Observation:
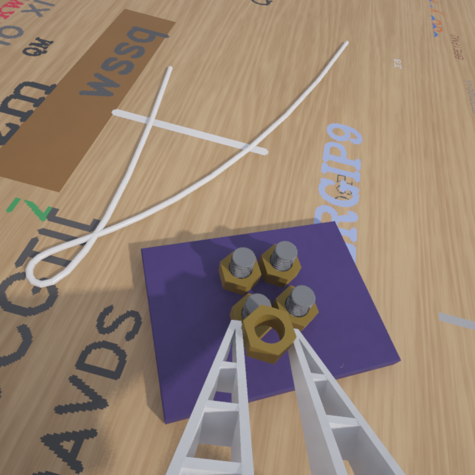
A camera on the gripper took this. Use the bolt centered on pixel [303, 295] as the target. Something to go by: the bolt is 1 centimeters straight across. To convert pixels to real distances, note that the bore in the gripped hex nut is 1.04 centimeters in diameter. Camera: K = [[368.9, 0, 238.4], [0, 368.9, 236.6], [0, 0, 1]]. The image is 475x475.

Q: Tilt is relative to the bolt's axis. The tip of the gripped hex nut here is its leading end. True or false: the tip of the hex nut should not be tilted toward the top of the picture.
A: False

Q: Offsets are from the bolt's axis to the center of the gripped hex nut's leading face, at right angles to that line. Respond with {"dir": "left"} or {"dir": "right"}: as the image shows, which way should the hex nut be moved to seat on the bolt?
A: {"dir": "right"}

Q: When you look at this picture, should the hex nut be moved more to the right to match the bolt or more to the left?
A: right

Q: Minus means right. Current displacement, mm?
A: 16.7 mm

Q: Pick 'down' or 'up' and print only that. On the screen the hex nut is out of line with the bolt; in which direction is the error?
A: down

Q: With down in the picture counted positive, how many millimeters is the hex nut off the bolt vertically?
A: 19.0 mm

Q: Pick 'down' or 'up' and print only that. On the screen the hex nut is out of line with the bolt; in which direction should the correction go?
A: up
